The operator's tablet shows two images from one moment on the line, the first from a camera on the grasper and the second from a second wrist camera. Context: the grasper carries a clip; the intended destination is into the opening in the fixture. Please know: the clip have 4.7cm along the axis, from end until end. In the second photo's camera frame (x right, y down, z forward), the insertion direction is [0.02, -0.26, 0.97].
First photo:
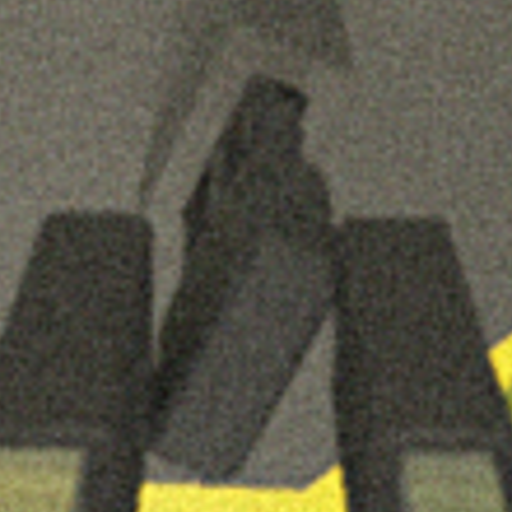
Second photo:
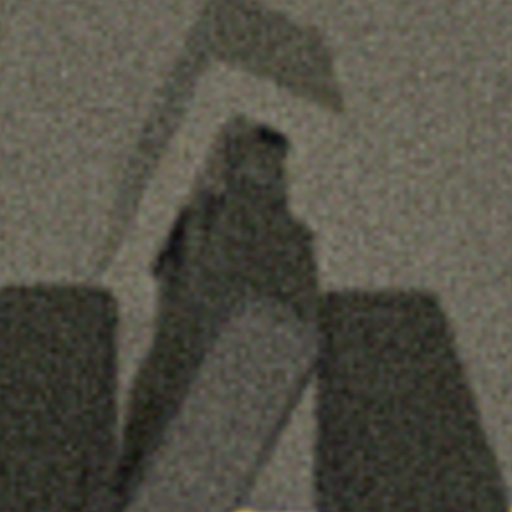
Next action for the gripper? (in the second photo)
It's lined up and straight, so slide it straight in.
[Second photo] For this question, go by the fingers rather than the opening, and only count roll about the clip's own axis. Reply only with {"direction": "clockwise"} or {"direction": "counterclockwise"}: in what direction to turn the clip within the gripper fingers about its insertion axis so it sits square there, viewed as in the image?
{"direction": "counterclockwise"}
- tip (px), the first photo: [241, 156]
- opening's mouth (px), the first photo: [243, 159]
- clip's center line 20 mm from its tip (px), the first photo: [242, 230]
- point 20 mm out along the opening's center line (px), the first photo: [243, 233]
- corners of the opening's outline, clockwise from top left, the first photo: [253, 69], [312, 96], [233, 245], [176, 220]
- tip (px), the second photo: [221, 212]
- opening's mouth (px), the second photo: [219, 208]
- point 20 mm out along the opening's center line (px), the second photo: [218, 286]
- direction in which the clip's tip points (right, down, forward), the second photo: [0.02, -0.25, 0.97]
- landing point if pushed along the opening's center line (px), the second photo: [221, 212]
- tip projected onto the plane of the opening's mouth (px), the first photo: [241, 156]
